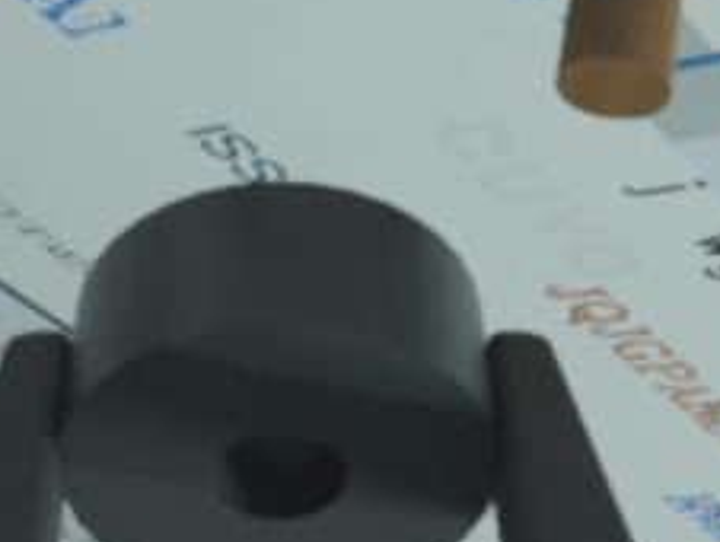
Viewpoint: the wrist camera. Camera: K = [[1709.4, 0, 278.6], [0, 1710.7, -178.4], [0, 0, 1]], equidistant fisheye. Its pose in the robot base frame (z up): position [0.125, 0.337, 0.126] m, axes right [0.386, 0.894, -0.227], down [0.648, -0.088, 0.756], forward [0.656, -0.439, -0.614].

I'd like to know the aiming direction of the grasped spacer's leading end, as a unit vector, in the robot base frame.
[0.27, -0.34, -0.90]

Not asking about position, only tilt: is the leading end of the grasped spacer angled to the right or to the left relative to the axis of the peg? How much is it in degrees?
left, 12°

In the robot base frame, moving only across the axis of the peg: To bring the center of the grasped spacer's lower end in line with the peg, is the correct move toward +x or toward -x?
-x

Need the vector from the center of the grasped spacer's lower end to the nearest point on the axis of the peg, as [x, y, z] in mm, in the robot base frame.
[-2.2, 28.6, 0.0]

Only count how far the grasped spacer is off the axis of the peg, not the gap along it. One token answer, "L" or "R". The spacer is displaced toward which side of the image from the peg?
L

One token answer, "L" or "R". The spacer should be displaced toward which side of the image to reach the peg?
R

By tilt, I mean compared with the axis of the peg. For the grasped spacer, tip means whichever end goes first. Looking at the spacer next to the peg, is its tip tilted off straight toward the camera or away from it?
Its tip is tilted off away from the camera.

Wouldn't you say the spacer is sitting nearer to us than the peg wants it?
No

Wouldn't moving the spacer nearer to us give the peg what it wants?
Yes
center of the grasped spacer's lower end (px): [278, 331]
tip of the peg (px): [613, 89]
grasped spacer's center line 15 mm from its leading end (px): [278, 456]
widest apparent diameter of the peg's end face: 117 px
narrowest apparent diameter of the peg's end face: 61 px
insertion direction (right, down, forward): [0.23, -0.76, 0.61]
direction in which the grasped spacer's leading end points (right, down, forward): [0.00, -0.48, 0.88]
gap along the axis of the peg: 24 mm
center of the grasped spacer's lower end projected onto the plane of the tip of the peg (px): [334, 109]
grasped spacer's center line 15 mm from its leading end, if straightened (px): [239, 483]
